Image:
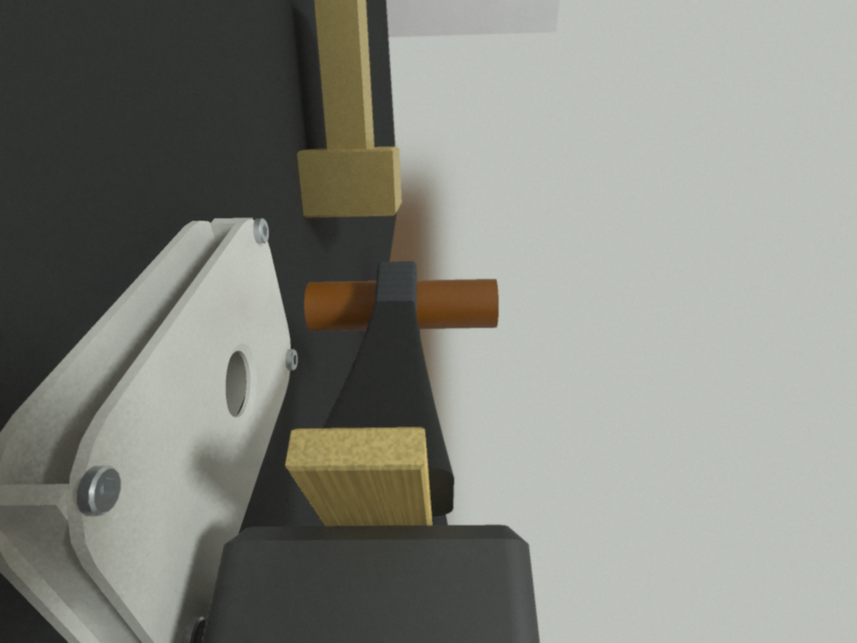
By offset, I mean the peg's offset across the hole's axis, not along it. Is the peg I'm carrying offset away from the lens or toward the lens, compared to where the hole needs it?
It's offset away from the lens.

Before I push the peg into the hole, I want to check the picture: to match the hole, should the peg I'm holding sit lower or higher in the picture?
lower
